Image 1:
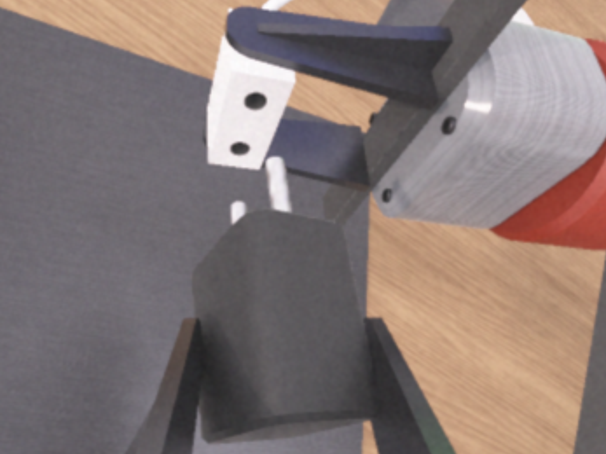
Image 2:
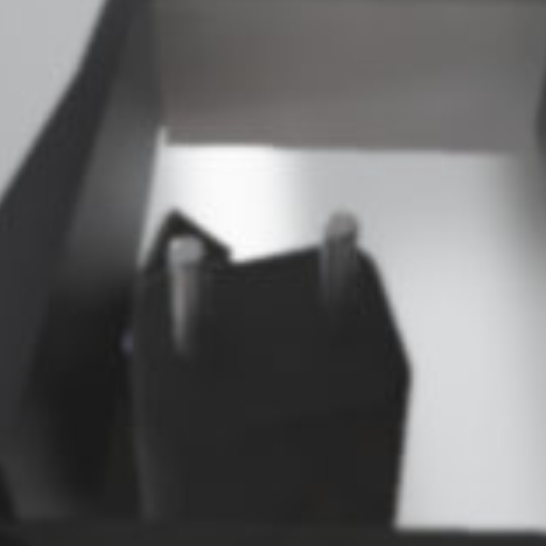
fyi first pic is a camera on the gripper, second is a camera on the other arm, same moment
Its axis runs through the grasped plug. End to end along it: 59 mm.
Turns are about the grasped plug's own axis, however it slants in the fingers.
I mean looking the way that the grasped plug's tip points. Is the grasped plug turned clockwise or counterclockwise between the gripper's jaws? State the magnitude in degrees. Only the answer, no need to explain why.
clockwise, 28.6 degrees
